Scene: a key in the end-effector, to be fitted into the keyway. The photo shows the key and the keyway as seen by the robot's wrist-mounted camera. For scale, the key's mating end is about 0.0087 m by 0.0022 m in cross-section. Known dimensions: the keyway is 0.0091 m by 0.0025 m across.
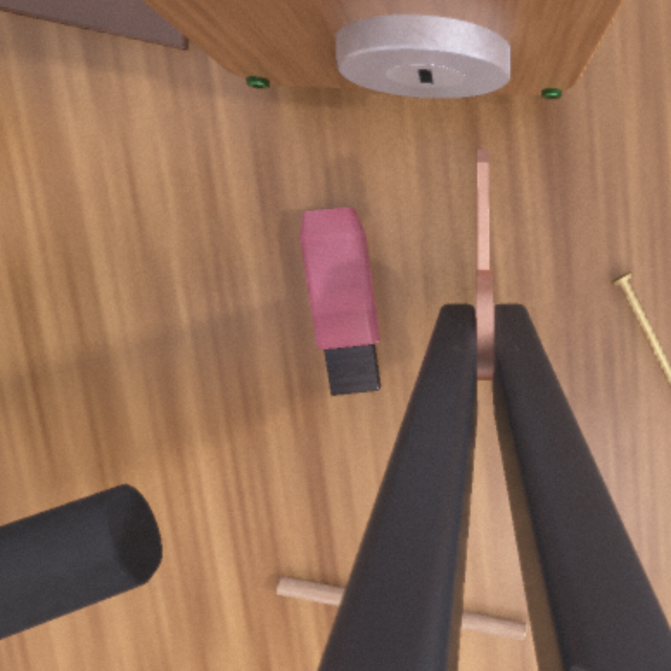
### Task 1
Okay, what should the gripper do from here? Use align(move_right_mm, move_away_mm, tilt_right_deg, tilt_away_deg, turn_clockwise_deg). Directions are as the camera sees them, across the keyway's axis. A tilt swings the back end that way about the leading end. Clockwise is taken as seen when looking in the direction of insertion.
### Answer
align(-10.8, -6.5, 0, 0, 0)
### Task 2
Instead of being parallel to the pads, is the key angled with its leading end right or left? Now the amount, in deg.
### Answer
0°
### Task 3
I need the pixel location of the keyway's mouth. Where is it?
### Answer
[425, 76]
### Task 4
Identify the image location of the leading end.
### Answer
[482, 150]
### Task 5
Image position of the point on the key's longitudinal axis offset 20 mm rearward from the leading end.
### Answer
[483, 251]
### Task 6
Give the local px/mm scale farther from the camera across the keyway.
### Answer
1.6
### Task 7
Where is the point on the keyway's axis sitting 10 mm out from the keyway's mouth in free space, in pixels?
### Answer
[426, 132]
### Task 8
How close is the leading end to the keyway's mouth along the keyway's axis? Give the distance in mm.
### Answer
12 mm
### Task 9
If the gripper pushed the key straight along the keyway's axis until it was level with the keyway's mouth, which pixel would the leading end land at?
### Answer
[482, 88]
